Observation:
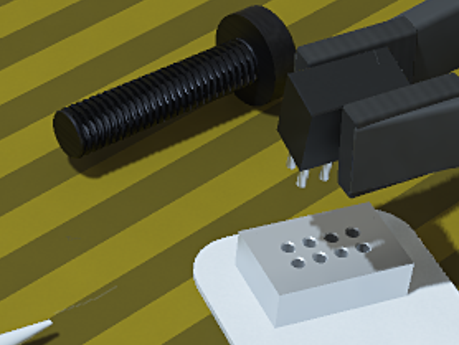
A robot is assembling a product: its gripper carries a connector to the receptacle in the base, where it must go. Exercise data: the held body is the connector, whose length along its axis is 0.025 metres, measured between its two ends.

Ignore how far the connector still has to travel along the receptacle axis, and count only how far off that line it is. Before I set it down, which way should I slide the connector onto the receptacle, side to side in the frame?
Right

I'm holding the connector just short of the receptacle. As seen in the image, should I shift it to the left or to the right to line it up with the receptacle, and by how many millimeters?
To the right, 2.0 mm

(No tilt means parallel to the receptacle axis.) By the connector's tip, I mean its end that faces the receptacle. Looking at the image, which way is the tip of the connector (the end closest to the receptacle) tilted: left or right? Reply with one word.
left

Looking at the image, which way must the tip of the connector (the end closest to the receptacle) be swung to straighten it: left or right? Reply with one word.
right

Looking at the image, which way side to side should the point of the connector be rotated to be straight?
Right

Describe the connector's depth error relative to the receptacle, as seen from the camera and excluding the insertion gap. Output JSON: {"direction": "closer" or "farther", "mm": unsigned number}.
{"direction": "farther", "mm": 1.6}

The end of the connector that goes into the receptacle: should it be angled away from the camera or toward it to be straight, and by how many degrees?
Toward the camera, 12°
